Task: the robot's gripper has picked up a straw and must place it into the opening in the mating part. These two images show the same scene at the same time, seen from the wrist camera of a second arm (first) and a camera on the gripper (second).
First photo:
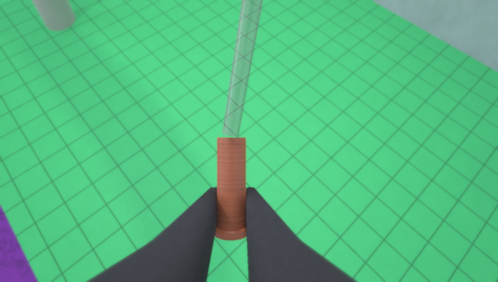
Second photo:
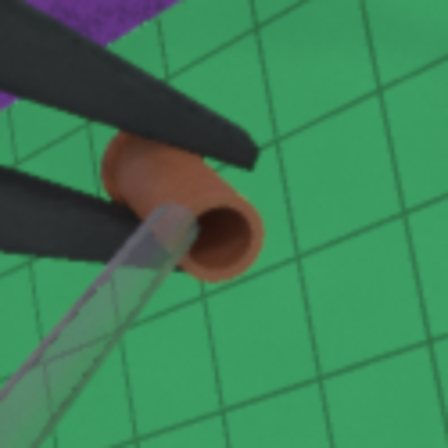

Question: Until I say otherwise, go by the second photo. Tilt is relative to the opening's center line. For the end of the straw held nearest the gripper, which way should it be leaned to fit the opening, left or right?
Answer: right
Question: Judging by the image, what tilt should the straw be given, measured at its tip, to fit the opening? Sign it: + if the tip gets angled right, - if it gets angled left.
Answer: -26°
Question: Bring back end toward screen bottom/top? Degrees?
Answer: Toward screen top, 2°
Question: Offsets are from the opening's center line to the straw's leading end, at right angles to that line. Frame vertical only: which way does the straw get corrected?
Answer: Toward the bottom
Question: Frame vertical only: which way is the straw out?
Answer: Toward the top
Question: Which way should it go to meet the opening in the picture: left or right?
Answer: Right
